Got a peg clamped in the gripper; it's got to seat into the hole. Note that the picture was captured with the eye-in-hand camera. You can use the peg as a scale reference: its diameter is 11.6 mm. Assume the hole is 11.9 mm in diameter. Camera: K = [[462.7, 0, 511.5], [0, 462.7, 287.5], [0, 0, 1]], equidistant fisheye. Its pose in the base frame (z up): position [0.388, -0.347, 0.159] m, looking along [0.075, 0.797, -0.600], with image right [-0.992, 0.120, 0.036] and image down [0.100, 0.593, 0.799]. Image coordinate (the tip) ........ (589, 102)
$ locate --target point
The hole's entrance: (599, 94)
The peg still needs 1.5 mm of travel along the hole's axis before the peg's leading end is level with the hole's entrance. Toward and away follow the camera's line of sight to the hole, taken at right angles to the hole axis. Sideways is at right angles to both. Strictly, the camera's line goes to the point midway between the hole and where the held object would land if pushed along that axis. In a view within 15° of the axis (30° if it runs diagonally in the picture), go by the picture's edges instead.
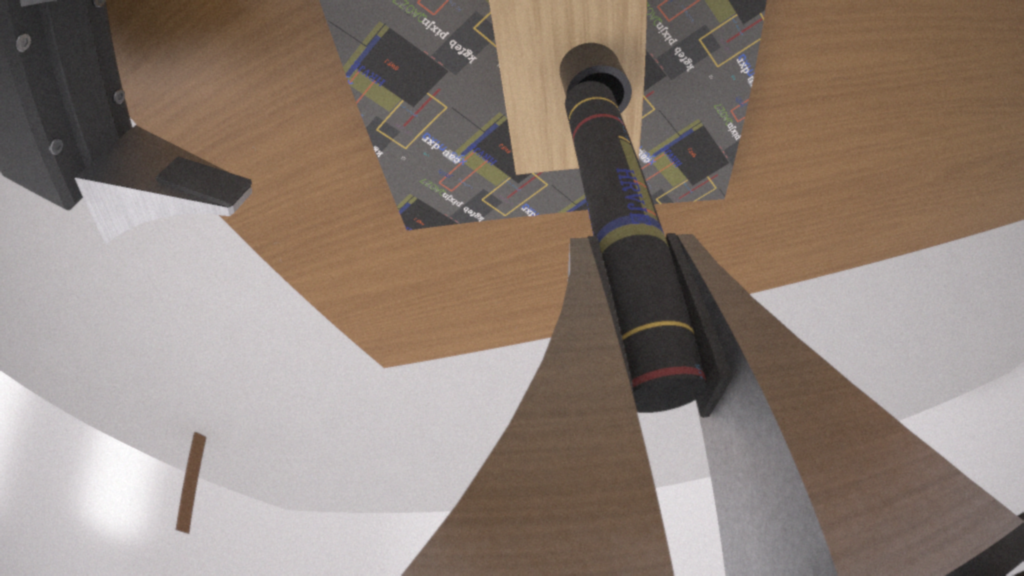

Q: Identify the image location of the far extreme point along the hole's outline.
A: (606, 114)
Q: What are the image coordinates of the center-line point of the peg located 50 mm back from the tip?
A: (638, 274)
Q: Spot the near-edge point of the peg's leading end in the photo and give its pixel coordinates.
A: (582, 82)
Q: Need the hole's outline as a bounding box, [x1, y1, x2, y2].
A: [574, 72, 624, 115]
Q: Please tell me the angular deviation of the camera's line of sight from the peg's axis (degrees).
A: 33 degrees
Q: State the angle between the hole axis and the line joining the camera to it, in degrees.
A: 31 degrees
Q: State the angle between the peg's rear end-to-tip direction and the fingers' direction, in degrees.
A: 8 degrees
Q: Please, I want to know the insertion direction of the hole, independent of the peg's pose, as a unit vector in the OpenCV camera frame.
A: [-0.04, -0.80, 0.60]
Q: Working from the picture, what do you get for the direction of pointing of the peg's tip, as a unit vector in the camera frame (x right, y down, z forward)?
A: [-0.04, -0.81, 0.59]
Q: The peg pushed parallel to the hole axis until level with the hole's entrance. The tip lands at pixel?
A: (588, 99)
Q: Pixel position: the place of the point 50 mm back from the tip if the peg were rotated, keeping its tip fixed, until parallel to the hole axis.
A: (639, 271)
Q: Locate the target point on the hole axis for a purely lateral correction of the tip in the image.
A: (600, 97)
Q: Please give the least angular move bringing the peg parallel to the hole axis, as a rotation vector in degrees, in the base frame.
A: [1, 0, 0]
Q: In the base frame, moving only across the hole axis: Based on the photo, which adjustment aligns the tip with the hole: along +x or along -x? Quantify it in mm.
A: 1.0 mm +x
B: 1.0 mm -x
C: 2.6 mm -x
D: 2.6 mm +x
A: C
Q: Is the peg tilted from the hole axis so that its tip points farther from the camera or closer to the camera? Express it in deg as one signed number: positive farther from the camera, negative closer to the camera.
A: -1
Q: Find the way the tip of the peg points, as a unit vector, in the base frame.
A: [0.00, -0.01, -1.00]
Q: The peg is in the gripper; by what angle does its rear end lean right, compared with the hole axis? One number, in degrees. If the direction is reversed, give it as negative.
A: 0
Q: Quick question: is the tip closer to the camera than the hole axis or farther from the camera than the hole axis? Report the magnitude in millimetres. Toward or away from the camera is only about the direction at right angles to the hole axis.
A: farther, 0.4 mm
